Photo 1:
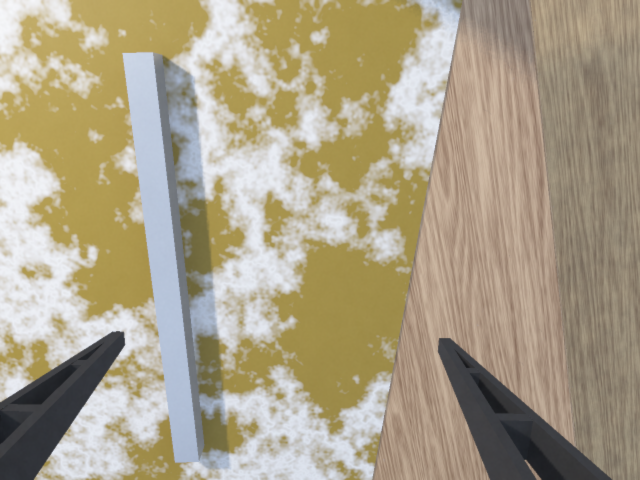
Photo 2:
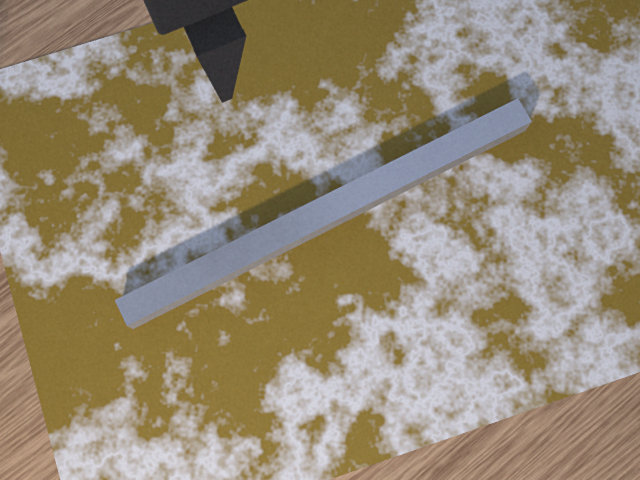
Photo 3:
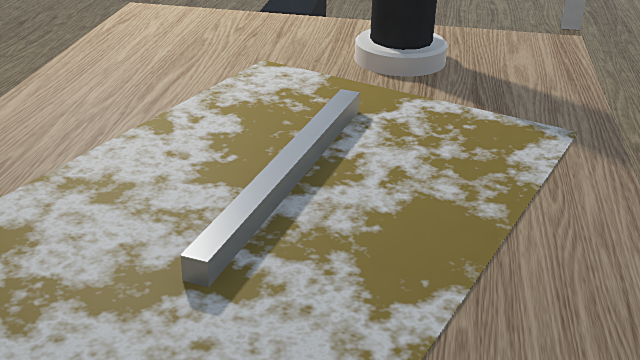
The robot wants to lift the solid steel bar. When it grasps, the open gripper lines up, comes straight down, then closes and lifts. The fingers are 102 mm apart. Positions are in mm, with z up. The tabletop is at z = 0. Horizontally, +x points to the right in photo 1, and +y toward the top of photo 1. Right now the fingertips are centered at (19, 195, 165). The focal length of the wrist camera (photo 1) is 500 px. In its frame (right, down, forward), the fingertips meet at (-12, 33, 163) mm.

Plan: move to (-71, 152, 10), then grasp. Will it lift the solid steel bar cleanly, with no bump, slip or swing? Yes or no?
Yes

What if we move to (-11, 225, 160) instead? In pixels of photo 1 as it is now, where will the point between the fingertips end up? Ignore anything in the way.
(184, 250)

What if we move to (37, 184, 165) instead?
(334, 372)

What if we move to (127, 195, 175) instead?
(633, 357)
